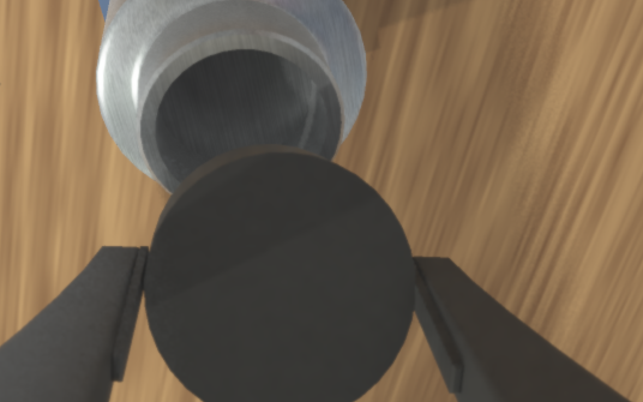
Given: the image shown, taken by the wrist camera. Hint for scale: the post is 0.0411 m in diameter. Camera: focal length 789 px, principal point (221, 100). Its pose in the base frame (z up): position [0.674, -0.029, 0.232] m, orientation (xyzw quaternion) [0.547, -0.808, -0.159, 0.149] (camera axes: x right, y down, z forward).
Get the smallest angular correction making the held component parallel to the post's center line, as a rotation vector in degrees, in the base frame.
[-8, -23, 0]
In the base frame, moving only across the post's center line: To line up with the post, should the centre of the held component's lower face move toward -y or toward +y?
-y
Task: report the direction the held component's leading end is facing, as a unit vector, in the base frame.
[-0.39, 0.13, -0.91]
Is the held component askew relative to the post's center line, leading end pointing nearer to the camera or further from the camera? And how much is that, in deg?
Further, 24°
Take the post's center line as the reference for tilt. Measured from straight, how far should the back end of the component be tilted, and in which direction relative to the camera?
24°, away from the camera
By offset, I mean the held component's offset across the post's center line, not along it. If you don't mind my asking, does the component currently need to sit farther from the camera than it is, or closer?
closer
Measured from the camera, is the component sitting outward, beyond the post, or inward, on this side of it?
Outward
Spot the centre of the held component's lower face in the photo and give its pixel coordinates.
(268, 261)
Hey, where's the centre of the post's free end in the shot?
(241, 129)
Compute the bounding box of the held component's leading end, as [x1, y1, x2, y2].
[151, 144, 383, 377]
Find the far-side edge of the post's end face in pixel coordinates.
(257, 212)
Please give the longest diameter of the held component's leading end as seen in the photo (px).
235 px
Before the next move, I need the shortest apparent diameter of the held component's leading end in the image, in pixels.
231 px
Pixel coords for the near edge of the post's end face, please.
(223, 36)
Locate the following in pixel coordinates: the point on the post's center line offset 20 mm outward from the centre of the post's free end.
(251, 182)
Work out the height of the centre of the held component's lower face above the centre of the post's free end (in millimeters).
12.9 mm
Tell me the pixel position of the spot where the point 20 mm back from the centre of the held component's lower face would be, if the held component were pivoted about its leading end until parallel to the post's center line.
(282, 332)
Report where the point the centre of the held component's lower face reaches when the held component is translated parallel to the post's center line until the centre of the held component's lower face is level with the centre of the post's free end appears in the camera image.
(260, 223)
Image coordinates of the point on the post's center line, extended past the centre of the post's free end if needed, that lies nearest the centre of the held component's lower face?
(247, 162)
